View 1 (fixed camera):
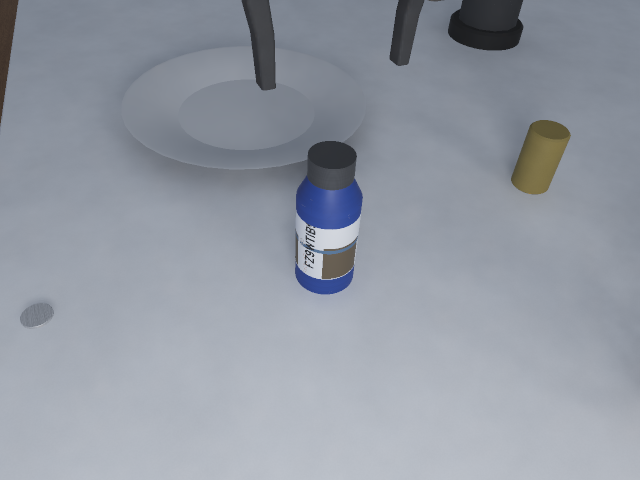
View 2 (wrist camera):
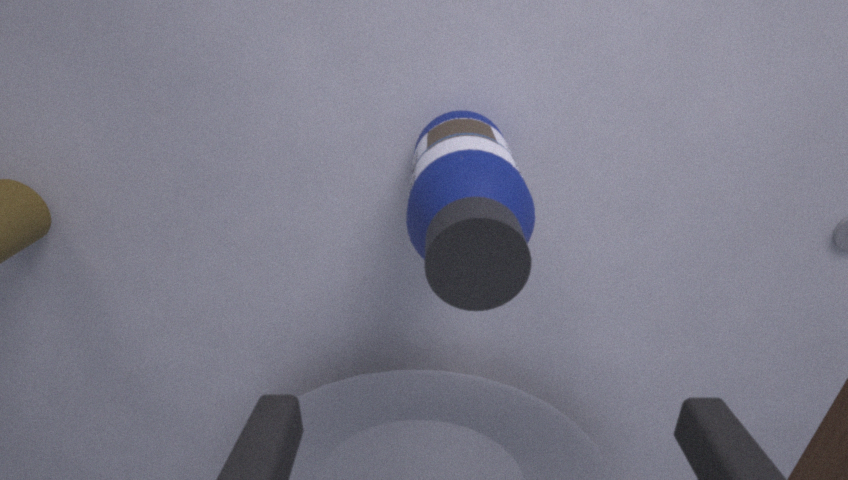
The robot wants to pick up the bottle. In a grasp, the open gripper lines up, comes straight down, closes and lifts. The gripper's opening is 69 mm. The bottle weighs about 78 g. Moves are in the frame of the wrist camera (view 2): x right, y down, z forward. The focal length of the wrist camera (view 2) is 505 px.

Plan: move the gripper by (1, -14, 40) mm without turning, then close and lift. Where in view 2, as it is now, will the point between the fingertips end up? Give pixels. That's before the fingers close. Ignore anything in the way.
(474, 311)

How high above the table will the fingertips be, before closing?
104 mm

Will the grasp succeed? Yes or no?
No

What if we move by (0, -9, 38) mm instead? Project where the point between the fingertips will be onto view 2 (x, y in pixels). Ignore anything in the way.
(469, 330)

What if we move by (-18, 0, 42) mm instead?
(401, 361)

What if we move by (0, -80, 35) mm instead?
(470, 50)

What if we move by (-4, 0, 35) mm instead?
(453, 368)
